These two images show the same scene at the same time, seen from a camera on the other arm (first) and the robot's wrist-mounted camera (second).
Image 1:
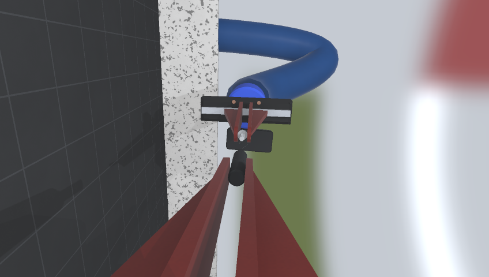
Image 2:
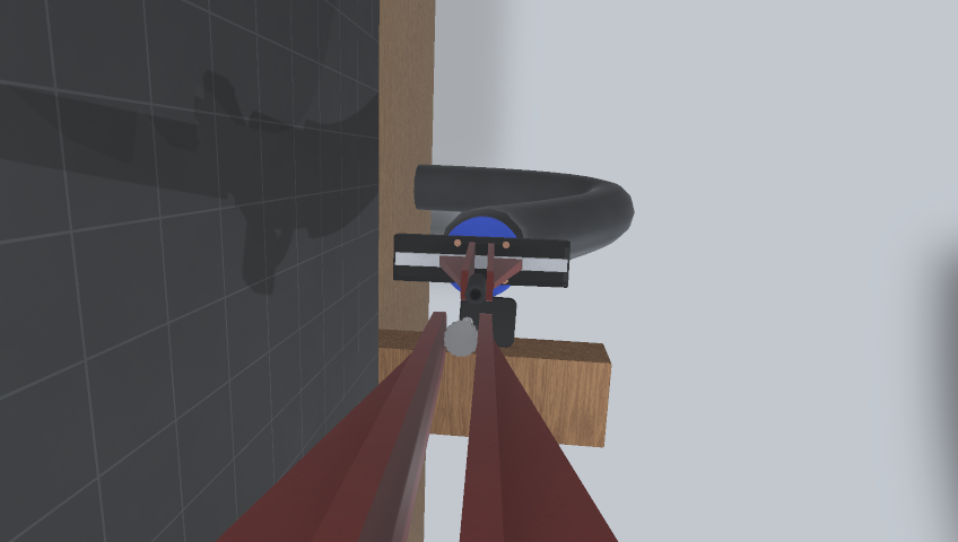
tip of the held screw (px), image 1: [241, 138]
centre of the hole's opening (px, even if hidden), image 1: [240, 156]
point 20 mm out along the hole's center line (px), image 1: [241, 149]
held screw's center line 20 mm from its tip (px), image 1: [242, 136]
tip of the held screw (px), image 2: [467, 322]
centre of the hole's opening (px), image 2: [475, 294]
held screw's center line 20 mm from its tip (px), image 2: [464, 331]
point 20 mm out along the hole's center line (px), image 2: [474, 303]
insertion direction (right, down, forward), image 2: [0.02, -0.11, 0.99]
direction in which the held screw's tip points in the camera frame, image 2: [0.03, -0.04, 1.00]
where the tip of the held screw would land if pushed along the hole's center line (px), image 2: [472, 296]
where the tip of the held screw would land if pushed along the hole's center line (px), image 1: [238, 155]

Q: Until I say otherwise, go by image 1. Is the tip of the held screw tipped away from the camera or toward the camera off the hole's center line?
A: toward

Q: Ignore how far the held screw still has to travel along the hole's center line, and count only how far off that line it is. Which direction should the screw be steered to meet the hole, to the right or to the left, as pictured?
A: It should be steered to the right.

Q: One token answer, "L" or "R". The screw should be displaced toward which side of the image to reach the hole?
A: R

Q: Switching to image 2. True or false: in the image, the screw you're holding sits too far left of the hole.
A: True

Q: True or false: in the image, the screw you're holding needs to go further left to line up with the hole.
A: False
